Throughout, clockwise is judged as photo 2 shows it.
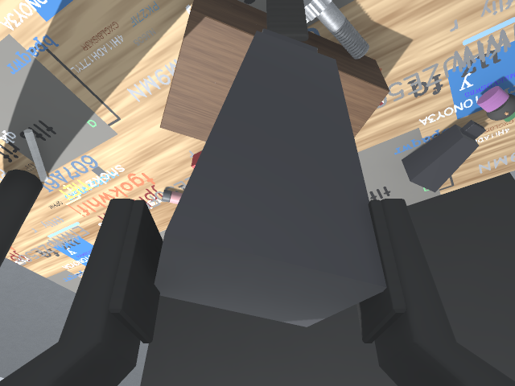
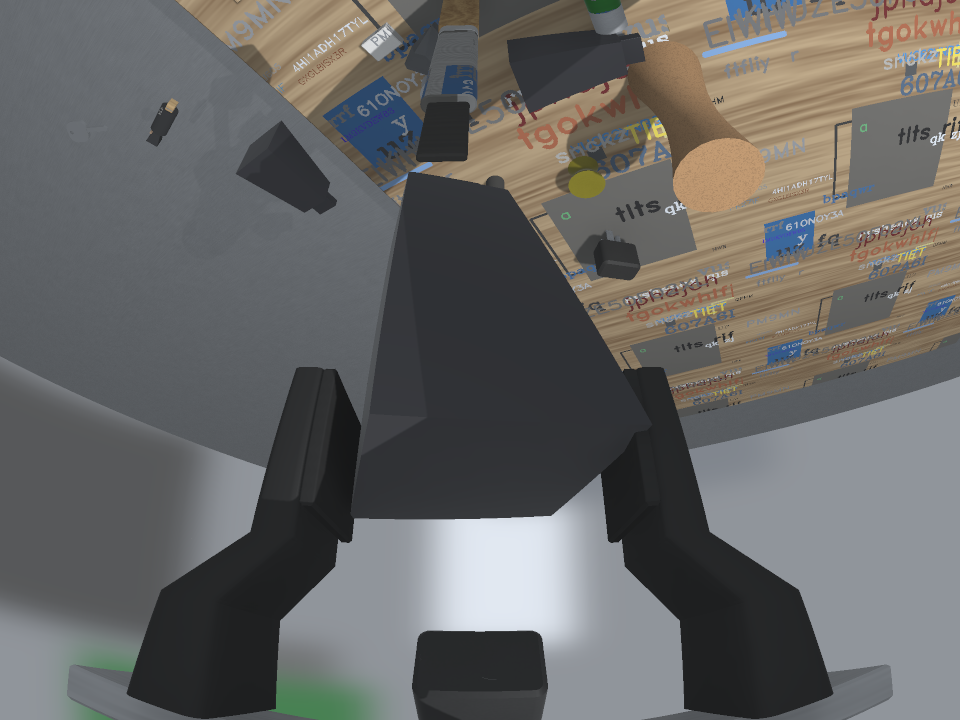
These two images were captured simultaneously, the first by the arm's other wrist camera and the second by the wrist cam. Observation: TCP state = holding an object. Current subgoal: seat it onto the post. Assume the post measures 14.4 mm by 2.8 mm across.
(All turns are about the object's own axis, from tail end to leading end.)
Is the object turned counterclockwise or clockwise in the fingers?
clockwise
